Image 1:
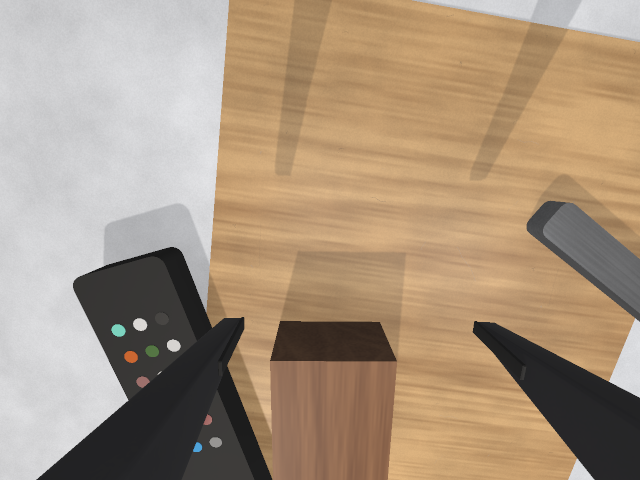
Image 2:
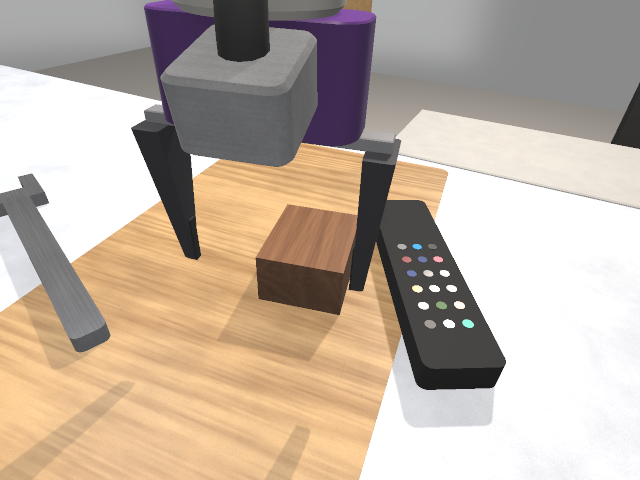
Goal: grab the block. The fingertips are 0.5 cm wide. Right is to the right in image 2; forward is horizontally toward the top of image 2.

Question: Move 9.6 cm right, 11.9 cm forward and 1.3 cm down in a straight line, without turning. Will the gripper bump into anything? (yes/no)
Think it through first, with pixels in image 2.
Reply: Path of the gripper's tip: [271, 272] to [399, 195]
Height above the table: 5.1 cm to 3.8 cm
Nothing is in the way.
Answer: no
